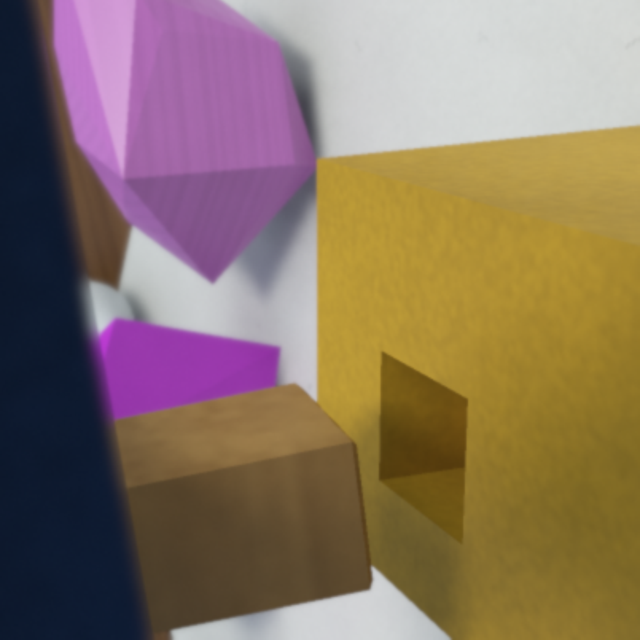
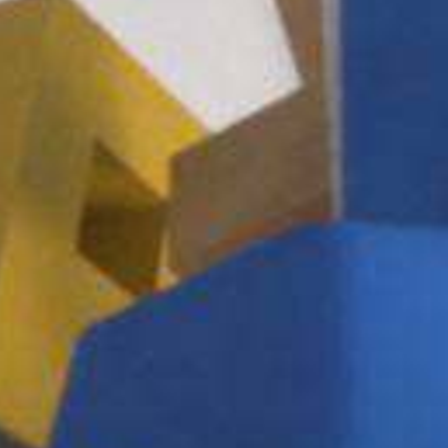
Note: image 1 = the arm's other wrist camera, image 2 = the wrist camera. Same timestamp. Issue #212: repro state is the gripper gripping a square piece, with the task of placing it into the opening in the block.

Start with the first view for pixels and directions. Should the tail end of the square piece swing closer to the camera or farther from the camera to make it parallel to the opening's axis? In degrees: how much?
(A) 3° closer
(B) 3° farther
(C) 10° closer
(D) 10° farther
C

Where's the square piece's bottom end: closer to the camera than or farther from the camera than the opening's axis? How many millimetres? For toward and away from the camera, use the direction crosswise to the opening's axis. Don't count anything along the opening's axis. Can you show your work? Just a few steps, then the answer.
The first view: leading end at (336, 479), opening at (419, 443)
The second view: leading end at (208, 245), opening at (124, 225)
Let g be the gap along the axis, d the offset away from the first view's camera, and s the offset downward in the first view
s ≈ 1.5 mm
In the first view it looks 5.2 mm out along the axis: 0.87 g + 0.49 d - 0.01 s = 5.2
In the second view it looks 2.8 mm across the axis (down is positive): -0.98 d - 0.18 s = 2.8
Solving: g = 7.8 mm, d = -3.1 mm
Answer: 3.1 mm closer

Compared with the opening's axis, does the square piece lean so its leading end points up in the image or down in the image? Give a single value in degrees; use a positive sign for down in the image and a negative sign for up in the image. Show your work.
Leading end at (336, 479)
10 mm back along its center line: (179, 511)
If it were straight, that would be at (183, 502)
The difference has a component of 8.6 px down in the image
At about 16.76 px/mm, that's 8.6 / 16.76 = 0.5 mm
Its tail end leans asin(0.5 / 10) = 3° that way, so its leading end points up in the image
Answer: -3

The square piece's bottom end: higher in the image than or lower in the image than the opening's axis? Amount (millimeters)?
1.5 mm lower
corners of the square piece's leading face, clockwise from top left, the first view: (300, 381), (358, 440), (376, 588), (318, 512)
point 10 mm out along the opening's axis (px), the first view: (278, 463)
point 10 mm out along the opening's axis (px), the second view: (239, 195)
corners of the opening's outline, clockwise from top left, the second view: (94, 135), (169, 202), (153, 316), (75, 251)
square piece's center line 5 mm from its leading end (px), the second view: (264, 218)
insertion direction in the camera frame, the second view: [-0.82, 0.28, 0.50]
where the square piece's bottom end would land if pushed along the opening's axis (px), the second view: (118, 267)
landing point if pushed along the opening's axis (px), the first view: (451, 462)

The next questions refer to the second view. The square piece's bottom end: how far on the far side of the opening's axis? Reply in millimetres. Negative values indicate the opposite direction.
-2.0

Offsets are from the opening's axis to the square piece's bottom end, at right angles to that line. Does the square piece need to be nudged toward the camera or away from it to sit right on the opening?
Away from it
